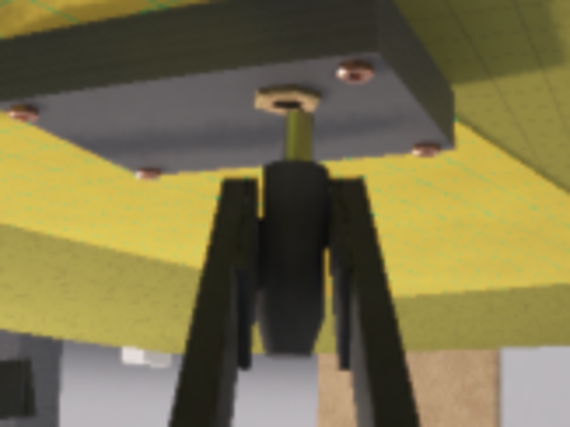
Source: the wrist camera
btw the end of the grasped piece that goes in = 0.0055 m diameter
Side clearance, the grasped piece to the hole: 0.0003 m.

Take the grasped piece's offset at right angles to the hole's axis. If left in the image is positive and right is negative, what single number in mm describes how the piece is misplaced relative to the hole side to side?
-2 mm
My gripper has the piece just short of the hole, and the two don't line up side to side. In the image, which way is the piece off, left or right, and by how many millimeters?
Right, 2 mm
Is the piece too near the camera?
Yes
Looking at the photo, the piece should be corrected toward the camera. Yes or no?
No
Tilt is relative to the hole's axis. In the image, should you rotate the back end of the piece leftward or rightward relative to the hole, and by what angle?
Rightward, 2°
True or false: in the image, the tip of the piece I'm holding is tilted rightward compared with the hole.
True
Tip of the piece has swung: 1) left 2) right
2
